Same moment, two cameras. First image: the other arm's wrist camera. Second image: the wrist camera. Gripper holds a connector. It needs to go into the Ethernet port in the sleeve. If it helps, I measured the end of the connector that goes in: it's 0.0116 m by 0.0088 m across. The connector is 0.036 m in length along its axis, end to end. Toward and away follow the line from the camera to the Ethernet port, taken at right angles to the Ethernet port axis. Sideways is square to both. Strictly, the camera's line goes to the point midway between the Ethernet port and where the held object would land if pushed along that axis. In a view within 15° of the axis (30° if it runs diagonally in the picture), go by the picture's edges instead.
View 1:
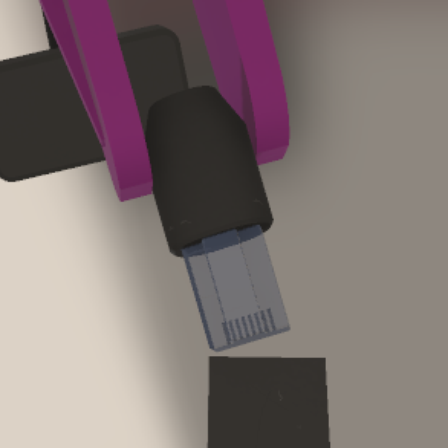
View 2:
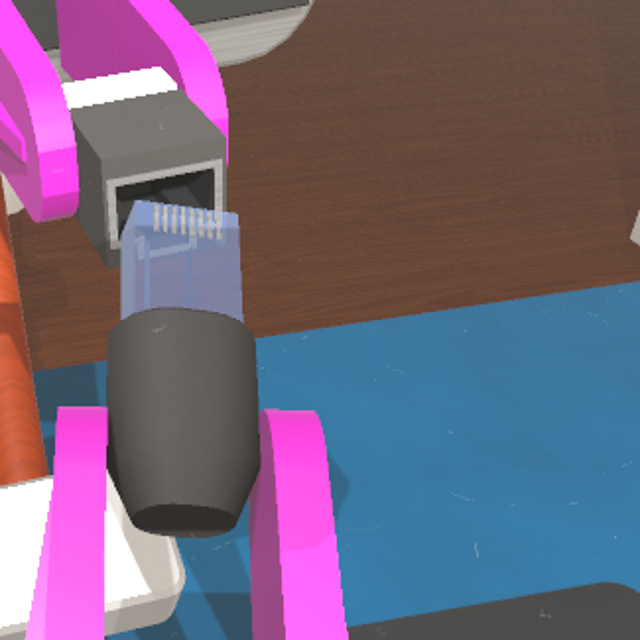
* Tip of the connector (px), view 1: (251, 339)
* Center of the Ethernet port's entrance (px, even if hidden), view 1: (263, 386)
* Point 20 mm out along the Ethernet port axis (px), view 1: (261, 270)
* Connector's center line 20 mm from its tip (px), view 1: (213, 207)
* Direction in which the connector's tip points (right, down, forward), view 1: [0.28, 0.96, -0.02]
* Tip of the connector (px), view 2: (178, 222)
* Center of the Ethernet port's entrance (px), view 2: (165, 204)
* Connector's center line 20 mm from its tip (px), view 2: (181, 379)
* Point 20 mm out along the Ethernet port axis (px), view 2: (226, 284)
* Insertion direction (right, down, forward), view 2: [-0.24, -0.55, 0.80]
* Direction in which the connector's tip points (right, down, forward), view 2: [0.04, -0.88, 0.47]
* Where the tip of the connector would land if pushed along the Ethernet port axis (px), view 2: (152, 188)
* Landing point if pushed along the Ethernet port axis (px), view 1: (251, 395)

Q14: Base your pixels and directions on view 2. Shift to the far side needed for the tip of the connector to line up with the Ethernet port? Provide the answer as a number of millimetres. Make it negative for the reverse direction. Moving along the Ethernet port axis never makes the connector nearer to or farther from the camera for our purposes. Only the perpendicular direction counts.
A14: 2.9

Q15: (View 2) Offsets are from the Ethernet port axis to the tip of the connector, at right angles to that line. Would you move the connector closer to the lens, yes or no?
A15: No

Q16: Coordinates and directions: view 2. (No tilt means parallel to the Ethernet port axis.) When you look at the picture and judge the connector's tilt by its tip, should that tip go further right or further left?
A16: The tip should go further left.

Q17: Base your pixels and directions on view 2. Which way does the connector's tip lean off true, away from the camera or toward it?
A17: Toward

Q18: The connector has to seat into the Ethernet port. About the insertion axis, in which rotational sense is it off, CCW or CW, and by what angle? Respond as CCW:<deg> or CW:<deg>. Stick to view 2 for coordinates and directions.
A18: CW:12
